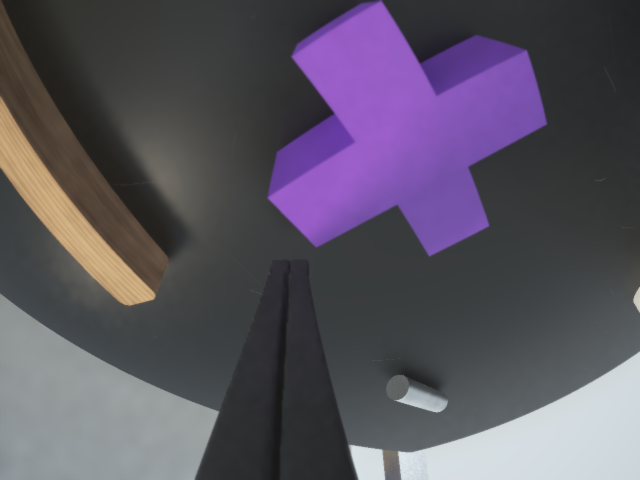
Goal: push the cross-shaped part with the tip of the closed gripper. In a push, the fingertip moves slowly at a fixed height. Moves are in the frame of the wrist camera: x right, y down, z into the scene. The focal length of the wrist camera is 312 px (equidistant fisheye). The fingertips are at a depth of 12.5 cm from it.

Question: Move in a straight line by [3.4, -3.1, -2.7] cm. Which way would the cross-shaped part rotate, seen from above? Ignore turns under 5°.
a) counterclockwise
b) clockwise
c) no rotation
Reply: c

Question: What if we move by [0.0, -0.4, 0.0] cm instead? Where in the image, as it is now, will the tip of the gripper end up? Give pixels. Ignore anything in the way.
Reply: [291, 265]

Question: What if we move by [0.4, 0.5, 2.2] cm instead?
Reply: [302, 280]
